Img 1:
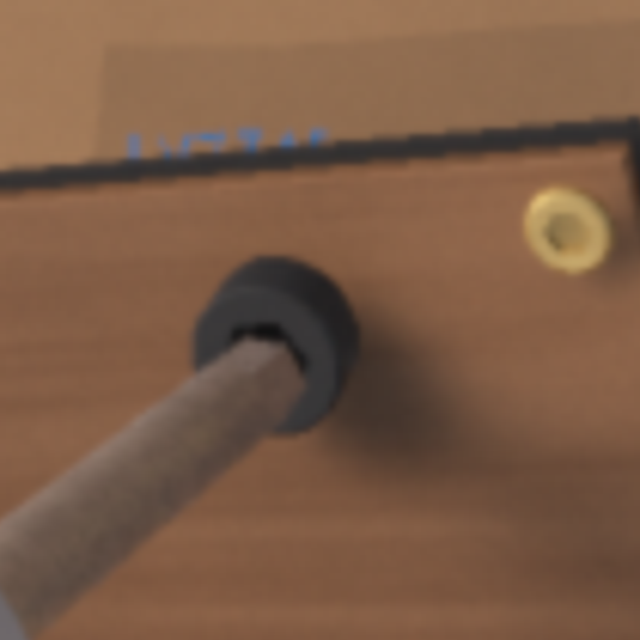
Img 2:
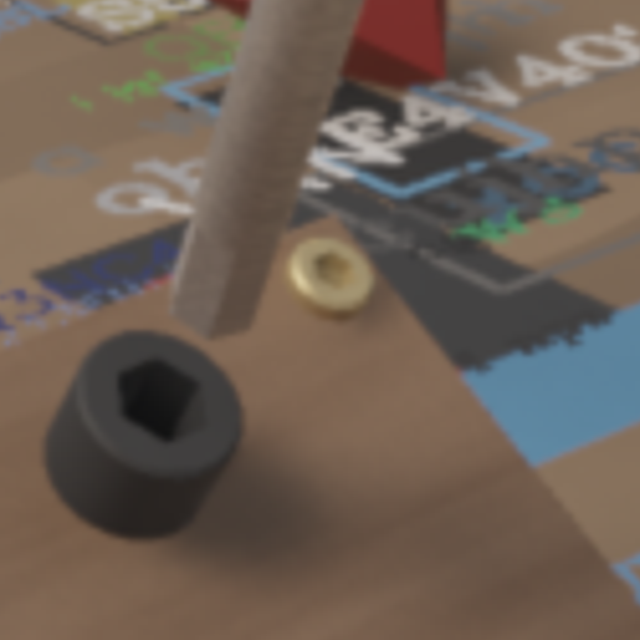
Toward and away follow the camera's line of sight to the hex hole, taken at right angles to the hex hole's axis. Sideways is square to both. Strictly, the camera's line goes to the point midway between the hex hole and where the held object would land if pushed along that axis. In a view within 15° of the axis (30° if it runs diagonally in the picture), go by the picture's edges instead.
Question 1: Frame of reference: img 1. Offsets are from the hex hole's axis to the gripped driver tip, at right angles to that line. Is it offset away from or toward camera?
Toward
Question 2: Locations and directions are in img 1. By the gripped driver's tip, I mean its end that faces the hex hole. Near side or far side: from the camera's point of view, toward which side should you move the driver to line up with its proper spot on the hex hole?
Far side
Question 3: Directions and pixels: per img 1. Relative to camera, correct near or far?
Far
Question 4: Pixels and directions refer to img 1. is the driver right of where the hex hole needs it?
yes
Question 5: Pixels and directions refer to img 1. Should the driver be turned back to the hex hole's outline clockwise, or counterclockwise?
counterclockwise
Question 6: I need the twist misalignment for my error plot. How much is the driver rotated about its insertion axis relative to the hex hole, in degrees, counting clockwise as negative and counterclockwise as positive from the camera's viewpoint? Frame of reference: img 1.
-11.6°
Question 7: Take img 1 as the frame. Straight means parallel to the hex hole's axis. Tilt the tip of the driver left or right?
Left
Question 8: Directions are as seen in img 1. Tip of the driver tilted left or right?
Right
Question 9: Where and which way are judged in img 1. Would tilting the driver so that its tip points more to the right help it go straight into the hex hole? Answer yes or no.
no
